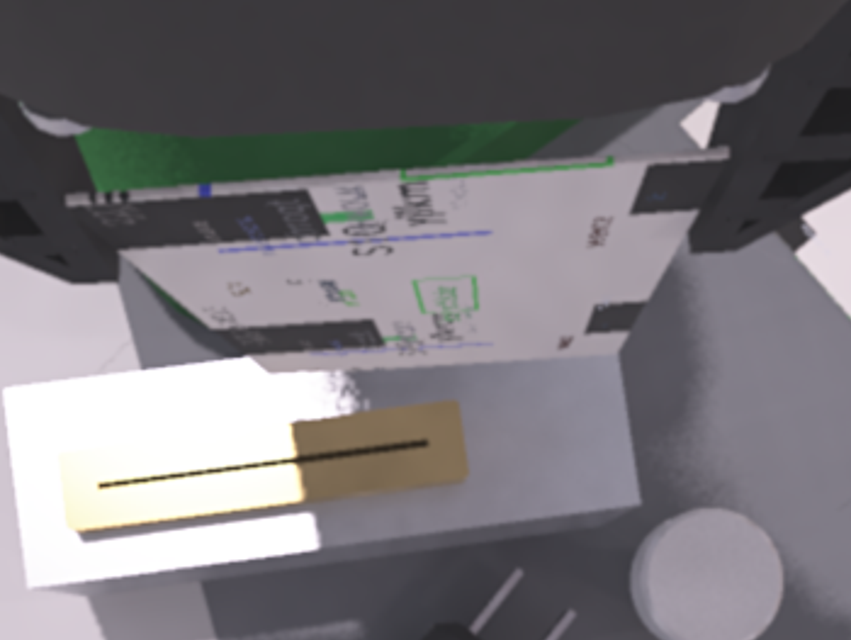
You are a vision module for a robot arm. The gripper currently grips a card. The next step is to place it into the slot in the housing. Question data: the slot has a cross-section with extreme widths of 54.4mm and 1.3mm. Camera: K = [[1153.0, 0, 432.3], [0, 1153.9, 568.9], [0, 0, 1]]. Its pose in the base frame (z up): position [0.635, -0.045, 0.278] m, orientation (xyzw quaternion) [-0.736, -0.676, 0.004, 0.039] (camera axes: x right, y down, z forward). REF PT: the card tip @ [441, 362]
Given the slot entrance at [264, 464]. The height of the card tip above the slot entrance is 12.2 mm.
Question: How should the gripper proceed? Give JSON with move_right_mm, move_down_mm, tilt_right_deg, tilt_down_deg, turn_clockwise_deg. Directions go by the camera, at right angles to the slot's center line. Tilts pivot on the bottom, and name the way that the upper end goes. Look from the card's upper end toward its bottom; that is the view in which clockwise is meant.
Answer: {"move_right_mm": -28.4, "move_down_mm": 14.2, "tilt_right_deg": 6, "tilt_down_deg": -4, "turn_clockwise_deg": -5}

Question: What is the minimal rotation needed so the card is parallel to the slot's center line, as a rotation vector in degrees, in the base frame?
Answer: [-6, -3, 0]

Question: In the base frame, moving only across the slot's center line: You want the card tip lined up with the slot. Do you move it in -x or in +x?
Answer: +x

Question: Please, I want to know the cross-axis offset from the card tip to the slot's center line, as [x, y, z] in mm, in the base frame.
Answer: [11.7, -29.5, 0.0]

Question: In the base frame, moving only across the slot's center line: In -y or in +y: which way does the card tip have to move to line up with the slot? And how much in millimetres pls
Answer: -y, 29.5 mm

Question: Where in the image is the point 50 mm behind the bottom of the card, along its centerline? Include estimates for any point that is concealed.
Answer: [419, 284]

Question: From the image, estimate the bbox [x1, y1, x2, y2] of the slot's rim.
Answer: [102, 439, 423, 489]

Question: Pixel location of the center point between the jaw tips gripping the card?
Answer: [404, 249]

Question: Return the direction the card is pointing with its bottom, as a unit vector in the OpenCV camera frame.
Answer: [0.06, 0.00, 1.00]

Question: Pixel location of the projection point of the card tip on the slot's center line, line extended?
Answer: [256, 452]

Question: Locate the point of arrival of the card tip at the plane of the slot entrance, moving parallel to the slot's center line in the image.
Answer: [437, 380]

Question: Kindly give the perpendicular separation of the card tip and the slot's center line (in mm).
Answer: 31.7 mm

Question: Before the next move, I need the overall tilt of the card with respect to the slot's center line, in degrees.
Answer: 7 degrees
